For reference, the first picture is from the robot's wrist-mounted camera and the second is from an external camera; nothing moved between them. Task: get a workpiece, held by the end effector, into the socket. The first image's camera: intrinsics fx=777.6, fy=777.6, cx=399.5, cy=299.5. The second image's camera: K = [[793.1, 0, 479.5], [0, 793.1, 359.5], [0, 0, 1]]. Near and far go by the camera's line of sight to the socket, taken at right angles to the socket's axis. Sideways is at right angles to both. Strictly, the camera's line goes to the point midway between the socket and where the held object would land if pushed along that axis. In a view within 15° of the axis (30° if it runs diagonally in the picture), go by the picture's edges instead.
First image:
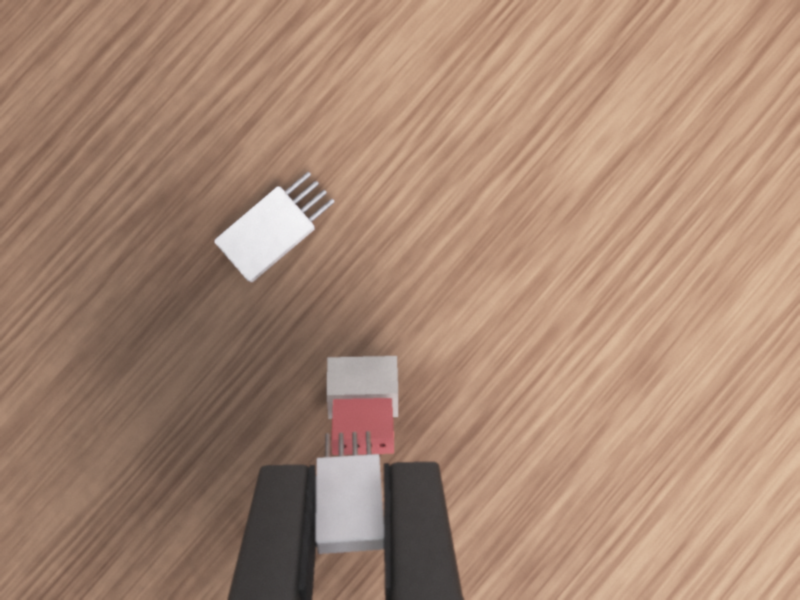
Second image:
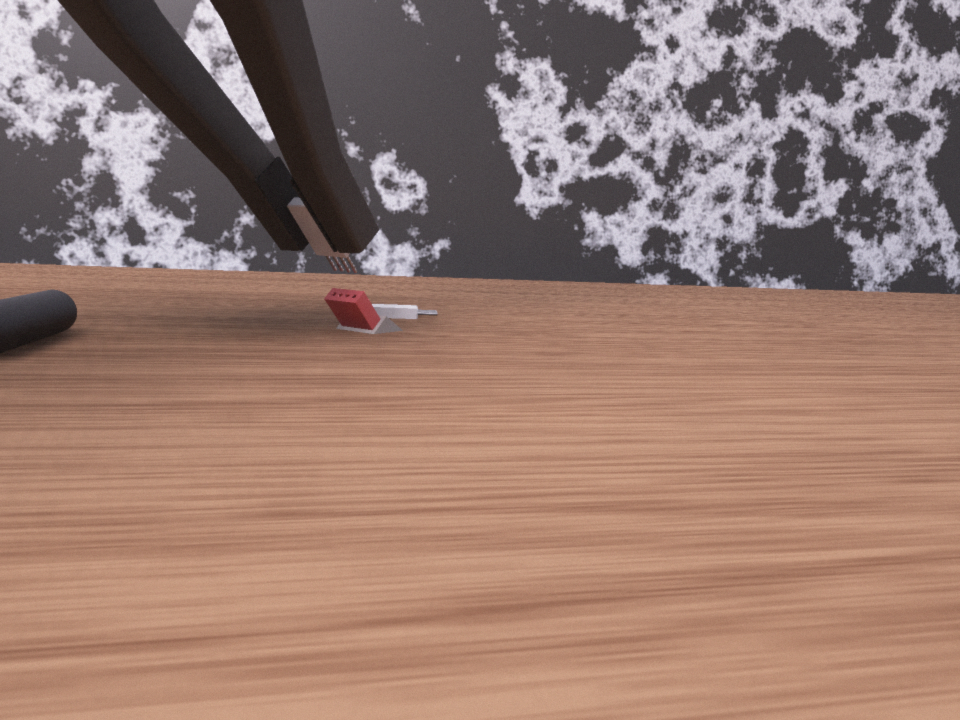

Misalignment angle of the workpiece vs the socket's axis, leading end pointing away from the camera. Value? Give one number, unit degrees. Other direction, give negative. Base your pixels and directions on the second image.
2
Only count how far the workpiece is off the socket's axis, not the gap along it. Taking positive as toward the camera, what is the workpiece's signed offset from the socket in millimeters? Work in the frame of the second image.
-6 mm
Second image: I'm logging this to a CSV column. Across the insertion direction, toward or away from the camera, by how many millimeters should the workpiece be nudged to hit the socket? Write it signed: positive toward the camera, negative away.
6
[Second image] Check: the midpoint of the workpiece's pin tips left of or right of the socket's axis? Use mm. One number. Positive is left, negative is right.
-4
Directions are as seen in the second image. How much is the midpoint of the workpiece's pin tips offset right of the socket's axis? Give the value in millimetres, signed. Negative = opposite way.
4
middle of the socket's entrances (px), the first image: [362, 446]
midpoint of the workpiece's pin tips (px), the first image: [347, 433]
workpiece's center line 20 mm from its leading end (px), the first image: [350, 523]
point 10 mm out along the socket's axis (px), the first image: [362, 487]
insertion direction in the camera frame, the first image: [-0.04, -0.62, 0.78]
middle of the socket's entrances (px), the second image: [343, 295]
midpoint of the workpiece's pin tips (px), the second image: [345, 270]
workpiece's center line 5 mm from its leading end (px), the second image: [337, 257]
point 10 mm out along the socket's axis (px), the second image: [327, 268]
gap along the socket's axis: 3 mm
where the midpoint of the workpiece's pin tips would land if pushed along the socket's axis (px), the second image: [349, 277]
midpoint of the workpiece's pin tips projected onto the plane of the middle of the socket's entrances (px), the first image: [347, 423]
